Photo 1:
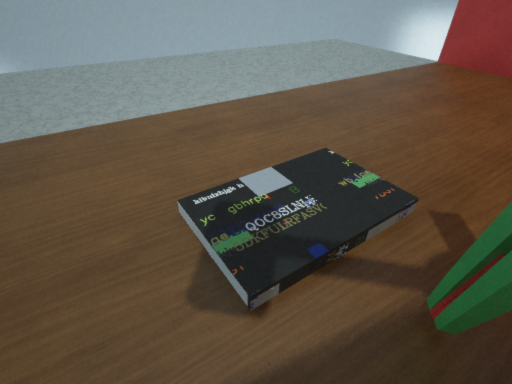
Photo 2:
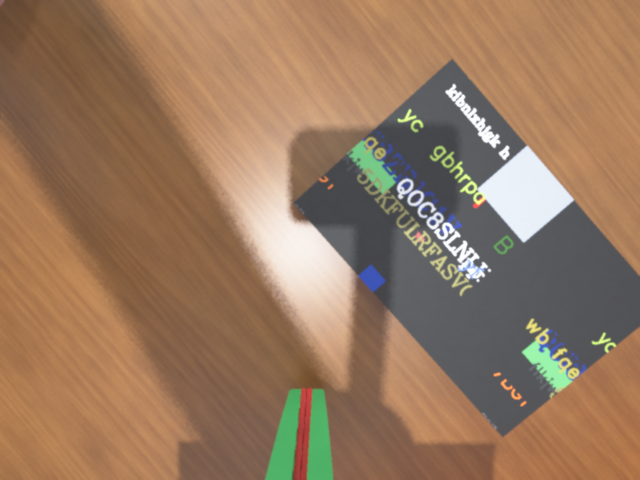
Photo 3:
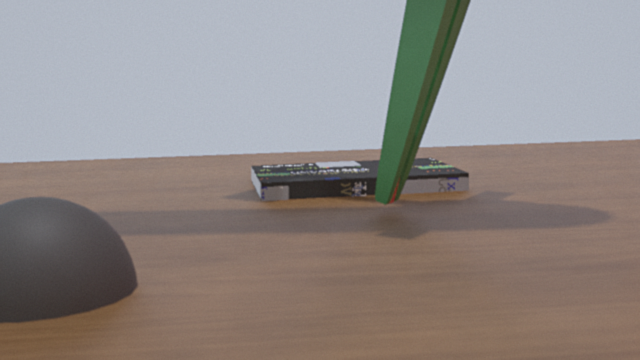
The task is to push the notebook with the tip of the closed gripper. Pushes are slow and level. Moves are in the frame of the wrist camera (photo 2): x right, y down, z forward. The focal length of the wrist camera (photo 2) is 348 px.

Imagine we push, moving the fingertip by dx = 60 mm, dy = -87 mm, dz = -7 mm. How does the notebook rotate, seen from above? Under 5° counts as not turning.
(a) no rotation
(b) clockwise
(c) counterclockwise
b
